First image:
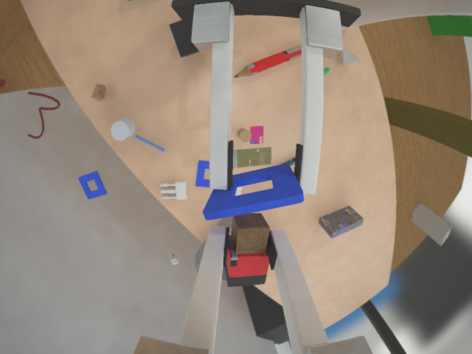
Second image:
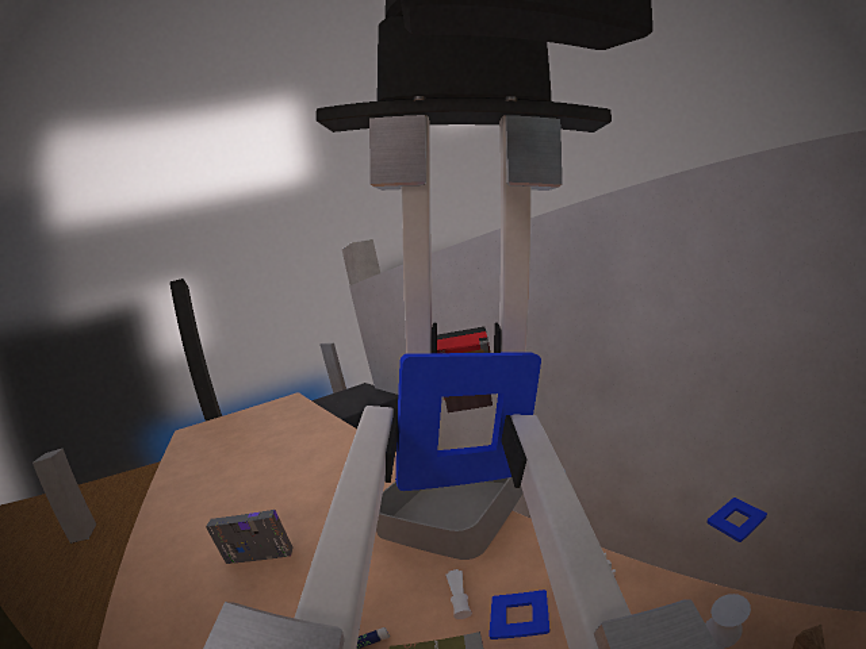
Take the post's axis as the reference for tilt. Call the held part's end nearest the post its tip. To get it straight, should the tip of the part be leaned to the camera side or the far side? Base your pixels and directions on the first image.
Lean it 5.2° to the camera side.

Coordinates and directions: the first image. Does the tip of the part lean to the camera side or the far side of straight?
It leans to the far side, by 5.2°.

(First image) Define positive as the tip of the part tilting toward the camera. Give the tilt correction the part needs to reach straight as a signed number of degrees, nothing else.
5.2

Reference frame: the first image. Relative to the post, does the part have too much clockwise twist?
Yes.

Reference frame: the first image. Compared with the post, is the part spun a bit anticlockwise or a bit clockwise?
clockwise

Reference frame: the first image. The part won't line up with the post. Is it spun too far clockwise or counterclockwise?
It's spun 15.5° too far clockwise.

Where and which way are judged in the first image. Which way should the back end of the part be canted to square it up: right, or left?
It should be canted right.

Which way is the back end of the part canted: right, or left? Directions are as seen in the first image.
It's canted left.

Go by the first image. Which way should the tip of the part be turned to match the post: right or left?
Left

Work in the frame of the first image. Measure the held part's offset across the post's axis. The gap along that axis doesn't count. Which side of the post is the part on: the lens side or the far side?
the far side

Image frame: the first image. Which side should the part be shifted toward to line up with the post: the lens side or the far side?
the lens side

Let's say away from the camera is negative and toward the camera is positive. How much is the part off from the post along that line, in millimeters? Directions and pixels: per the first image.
-5 mm
